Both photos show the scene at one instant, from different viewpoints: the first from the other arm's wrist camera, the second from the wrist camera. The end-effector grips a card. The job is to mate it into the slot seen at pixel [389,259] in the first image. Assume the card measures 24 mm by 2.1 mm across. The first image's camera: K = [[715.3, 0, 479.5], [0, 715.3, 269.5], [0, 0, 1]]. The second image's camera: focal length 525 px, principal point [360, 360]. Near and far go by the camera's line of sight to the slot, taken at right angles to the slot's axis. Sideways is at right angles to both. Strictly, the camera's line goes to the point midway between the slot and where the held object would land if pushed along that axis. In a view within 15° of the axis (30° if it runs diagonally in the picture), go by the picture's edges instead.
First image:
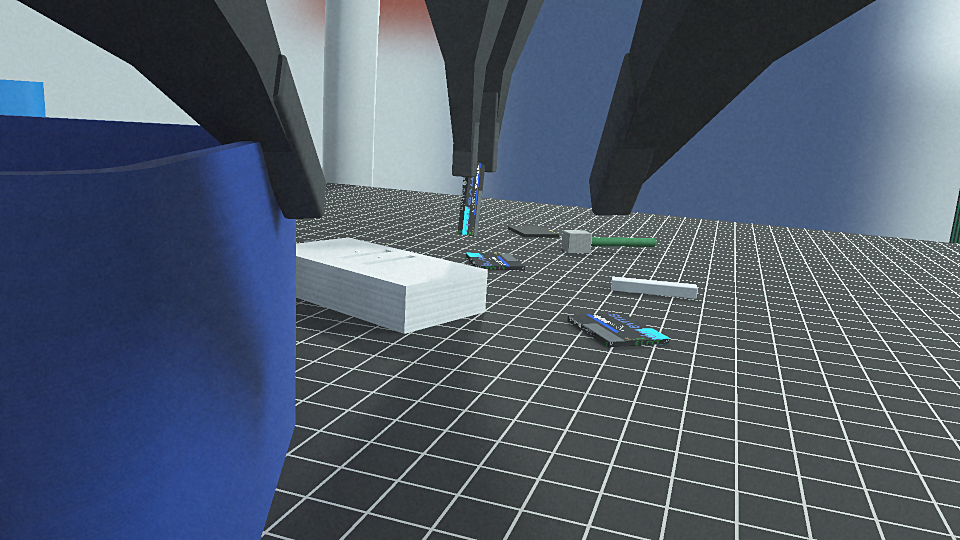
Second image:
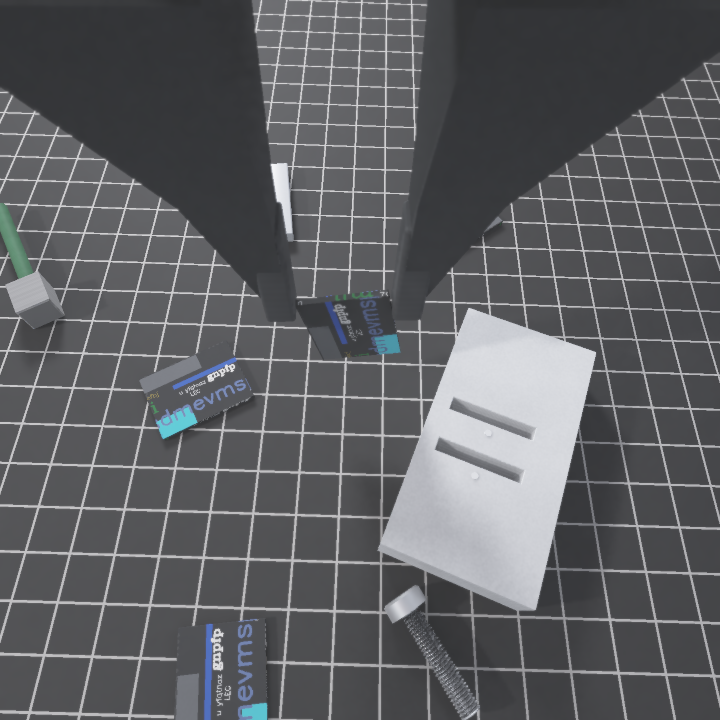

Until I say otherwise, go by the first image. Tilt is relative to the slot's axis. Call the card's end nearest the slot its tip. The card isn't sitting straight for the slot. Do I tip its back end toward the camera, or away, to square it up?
Toward
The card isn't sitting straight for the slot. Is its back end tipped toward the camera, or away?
Away
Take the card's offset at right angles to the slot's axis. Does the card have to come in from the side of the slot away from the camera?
Yes
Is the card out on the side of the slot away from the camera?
Yes
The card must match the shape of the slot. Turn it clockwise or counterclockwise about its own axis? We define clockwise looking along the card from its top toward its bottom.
Clockwise
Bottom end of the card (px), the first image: [467, 235]
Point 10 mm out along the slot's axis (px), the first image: [390, 234]
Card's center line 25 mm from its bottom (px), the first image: [474, 177]
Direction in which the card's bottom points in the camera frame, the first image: [-0.11, 0.99, 0.04]
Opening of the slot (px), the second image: [492, 418]
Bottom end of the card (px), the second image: [361, 353]
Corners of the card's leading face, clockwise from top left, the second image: [323, 354], [400, 346], [400, 352], [323, 360]
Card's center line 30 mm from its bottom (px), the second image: [342, 301]
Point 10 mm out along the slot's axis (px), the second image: [501, 406]
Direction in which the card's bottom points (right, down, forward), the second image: [0.16, 0.43, 0.89]
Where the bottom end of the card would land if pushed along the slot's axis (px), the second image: [360, 361]
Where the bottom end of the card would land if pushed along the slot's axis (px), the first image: [467, 248]
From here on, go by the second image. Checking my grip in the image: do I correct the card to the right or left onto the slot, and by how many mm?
Right, 43.9 mm
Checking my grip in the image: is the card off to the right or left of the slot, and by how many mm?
Left, 43.9 mm
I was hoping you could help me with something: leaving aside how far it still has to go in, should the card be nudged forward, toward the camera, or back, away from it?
forward
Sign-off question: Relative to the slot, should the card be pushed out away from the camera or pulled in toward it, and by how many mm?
In toward the camera, 3.7 mm
